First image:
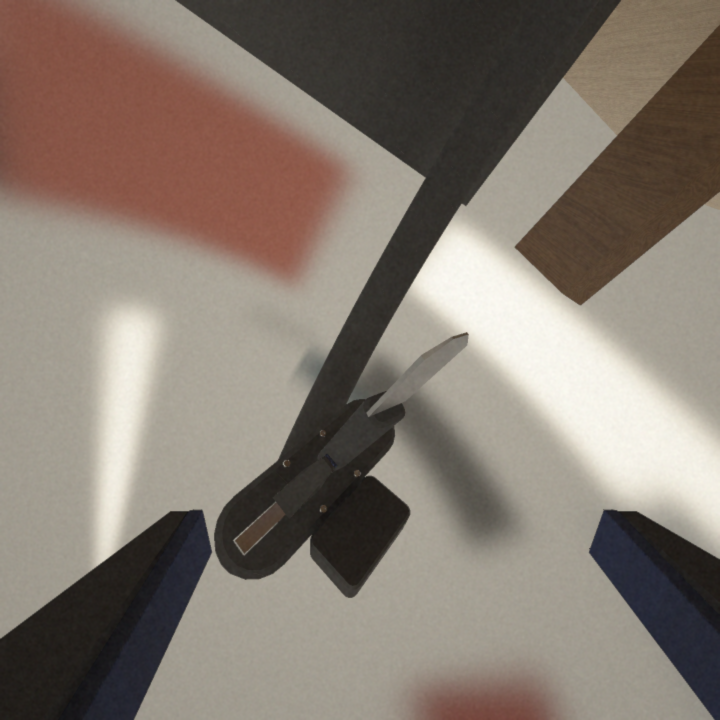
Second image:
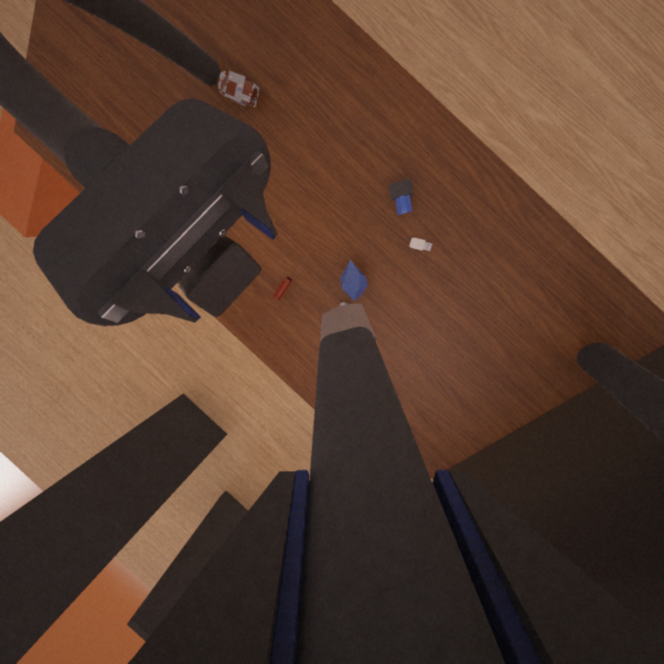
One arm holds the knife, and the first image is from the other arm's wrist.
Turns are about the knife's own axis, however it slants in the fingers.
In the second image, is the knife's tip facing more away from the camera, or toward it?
Away
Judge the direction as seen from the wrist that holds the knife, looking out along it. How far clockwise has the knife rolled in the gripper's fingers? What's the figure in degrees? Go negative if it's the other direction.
-16
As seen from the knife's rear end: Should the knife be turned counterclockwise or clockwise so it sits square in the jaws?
Clockwise
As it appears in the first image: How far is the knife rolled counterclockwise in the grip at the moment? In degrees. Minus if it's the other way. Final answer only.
-16
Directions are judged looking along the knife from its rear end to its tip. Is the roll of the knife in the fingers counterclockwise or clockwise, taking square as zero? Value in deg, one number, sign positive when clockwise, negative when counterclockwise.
-16
